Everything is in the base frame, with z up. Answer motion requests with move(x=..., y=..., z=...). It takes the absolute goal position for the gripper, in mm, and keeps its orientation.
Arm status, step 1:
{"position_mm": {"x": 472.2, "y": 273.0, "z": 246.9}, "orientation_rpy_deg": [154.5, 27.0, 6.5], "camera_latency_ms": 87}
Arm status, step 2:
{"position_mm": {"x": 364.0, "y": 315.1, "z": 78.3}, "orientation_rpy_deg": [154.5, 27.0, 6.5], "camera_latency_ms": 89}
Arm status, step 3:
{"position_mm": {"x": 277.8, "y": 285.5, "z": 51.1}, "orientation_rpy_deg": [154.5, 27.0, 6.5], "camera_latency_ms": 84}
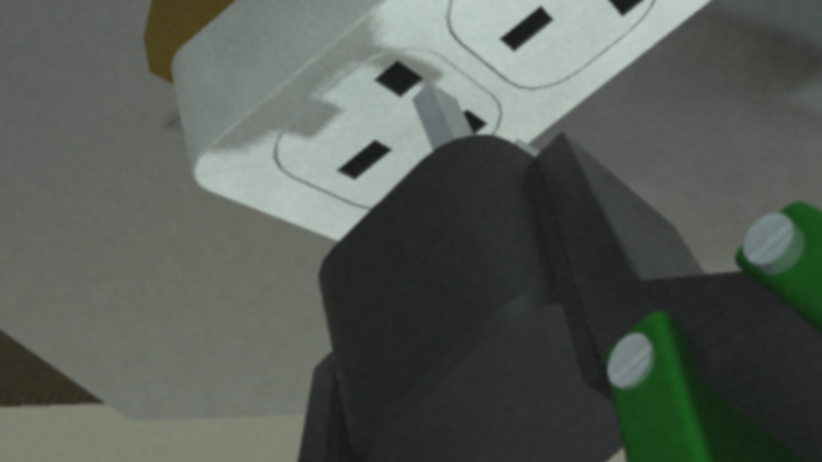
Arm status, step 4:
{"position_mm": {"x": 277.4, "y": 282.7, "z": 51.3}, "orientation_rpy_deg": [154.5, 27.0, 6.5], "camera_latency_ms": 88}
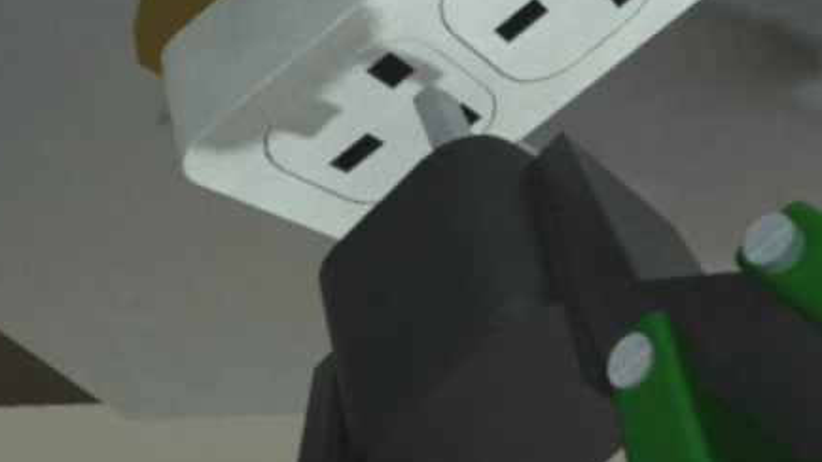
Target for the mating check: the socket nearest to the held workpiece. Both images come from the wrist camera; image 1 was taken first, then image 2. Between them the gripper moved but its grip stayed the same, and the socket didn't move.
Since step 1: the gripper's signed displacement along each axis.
{"x": -194.8, "y": 9.7, "z": -195.6}
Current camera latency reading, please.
88 ms
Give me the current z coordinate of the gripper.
51.3
